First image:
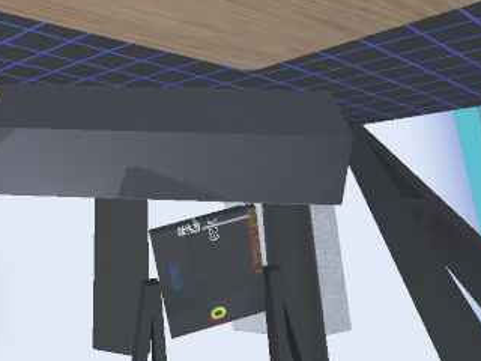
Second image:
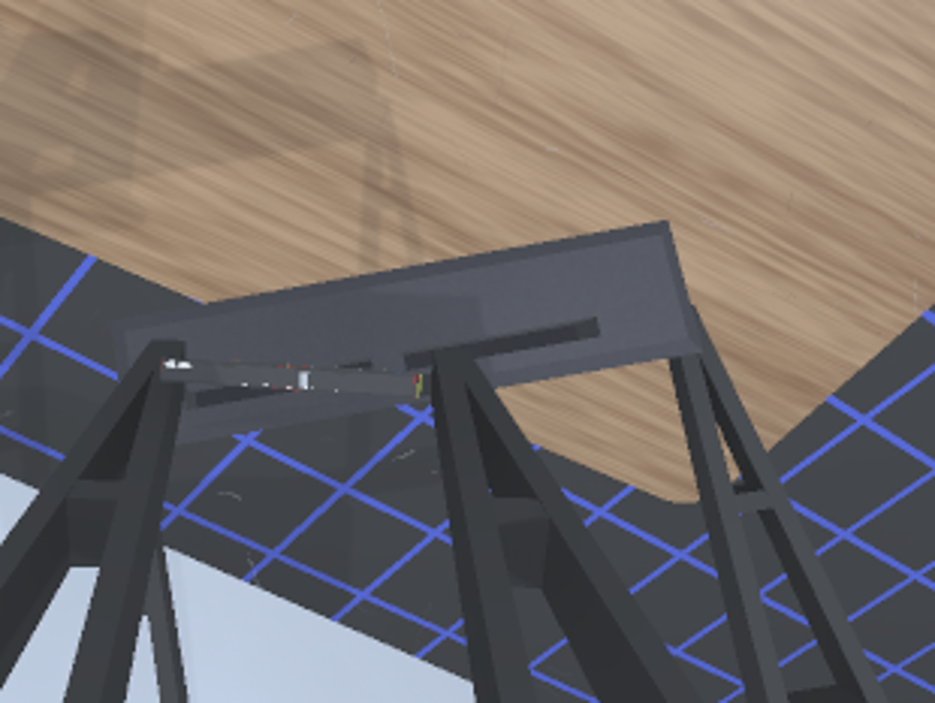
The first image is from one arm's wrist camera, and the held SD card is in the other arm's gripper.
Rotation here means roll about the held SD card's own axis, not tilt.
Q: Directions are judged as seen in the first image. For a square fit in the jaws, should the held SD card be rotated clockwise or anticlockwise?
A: Clockwise
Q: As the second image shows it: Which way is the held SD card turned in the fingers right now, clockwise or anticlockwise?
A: Clockwise
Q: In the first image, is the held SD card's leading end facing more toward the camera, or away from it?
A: Toward
